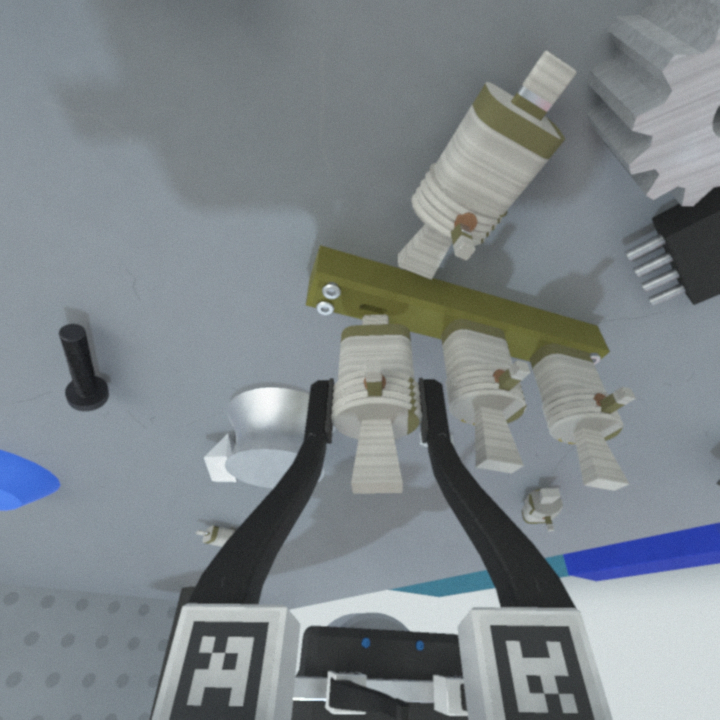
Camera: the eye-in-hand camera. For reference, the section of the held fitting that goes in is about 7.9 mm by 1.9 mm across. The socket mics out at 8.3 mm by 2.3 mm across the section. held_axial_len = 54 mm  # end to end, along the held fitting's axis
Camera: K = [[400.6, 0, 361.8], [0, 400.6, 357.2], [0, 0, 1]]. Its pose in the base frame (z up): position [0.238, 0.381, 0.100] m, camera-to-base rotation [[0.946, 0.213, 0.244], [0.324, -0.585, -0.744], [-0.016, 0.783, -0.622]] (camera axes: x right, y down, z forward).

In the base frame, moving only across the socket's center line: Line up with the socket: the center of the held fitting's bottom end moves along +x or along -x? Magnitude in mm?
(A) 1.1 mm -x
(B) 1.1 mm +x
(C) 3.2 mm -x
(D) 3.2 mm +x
A
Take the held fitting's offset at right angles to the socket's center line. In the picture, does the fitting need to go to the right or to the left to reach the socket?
It needs to go to the left.
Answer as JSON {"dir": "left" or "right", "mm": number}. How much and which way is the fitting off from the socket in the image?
{"dir": "right", "mm": 0.6}
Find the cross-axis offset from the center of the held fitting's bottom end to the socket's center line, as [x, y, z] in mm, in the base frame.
[-1.1, 1.3, 0.0]
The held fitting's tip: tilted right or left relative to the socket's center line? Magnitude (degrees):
0 degrees
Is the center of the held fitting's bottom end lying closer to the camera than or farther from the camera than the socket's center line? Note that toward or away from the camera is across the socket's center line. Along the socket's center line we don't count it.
Farther
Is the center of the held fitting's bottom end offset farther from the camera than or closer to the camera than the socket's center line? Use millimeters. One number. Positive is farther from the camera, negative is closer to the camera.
1.6
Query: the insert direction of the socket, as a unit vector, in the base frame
[0.00, 0.00, -1.00]
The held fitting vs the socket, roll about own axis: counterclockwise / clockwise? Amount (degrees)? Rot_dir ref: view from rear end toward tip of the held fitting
Counterclockwise, 23 degrees
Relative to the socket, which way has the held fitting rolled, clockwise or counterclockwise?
Counterclockwise
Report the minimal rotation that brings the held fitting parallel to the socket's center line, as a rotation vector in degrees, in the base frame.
[3, 1, 0]
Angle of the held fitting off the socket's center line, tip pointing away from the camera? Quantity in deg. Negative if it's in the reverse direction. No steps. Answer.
3
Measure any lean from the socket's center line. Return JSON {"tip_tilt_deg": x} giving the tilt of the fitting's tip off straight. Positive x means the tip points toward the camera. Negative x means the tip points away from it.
{"tip_tilt_deg": -3}
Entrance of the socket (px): [373, 310]
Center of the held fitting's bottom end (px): [375, 317]
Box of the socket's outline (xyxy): [360, 304, 386, 315]
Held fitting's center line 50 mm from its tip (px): [377, 472]
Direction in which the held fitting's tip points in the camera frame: [0.02, -0.74, 0.67]
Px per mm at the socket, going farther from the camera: 2.4
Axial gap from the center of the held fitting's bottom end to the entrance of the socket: 1.5 mm
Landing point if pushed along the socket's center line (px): [375, 313]
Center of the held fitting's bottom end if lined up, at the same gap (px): [373, 313]
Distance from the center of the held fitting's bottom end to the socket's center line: 1.7 mm
